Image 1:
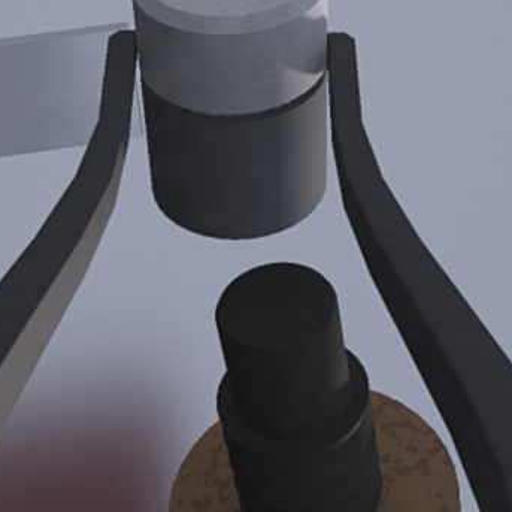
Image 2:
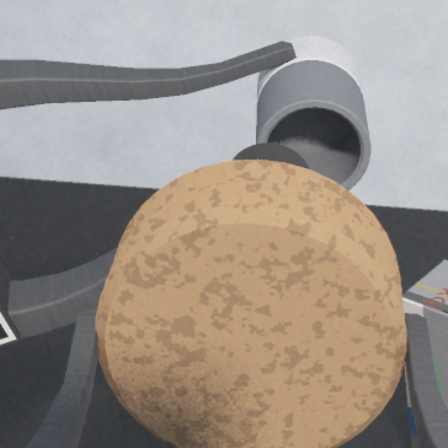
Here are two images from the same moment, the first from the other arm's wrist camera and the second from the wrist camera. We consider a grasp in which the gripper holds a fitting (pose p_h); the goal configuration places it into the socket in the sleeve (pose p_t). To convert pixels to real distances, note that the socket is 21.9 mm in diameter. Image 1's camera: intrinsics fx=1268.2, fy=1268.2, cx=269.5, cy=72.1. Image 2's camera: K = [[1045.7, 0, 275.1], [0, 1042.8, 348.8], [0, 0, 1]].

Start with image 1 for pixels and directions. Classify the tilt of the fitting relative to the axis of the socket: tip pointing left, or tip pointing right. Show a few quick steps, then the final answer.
Tip at (275, 303)
50 mm back along its center line: (313, 505)
If it were straight, that would be at (281, 504)
The difference has a component of 31.7 px right
At about 5.66 px/mm, that's 31.7 / 5.66 = 5.6 mm
Its back end leans asin(5.6 / 50) = 6° that way, so its tip points left
Answer: left
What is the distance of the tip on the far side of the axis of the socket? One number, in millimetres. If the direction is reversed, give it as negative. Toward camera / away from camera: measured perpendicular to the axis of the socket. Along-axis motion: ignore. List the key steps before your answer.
Image 1: tip at (275, 303), socket at (239, 181)
Image 2: tip at (268, 182), socket at (313, 153)
Let g be the gap along the axis, d the offset away from image 1's camera, and s the offset to the right in image 1
s ≈ 4.7 mm
In image 1 it looks 19.0 mm out along the axis: 0.76 g - 0.65 d + 0.01 s = 19.0
In image 2 it looks -10.0 mm across the axis (right is positive): 0.98 d - 0.18 s = -10.0
Solving: g = 16.9 mm, d = -9.3 mm
Answer: -9.3
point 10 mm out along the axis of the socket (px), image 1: (242, 230)
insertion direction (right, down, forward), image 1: [-0.03, -0.81, -0.58]
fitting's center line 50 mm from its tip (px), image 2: (255, 299)
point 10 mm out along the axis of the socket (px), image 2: (314, 175)
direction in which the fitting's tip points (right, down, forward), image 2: [0.04, -0.55, 0.84]
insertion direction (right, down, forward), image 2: [0.00, -0.63, 0.77]
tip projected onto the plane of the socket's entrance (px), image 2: (269, 145)
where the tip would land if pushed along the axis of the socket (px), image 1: (272, 221)
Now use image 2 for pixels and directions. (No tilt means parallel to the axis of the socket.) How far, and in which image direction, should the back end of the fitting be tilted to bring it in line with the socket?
2° to the right
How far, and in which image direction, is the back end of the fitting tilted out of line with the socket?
2° to the left
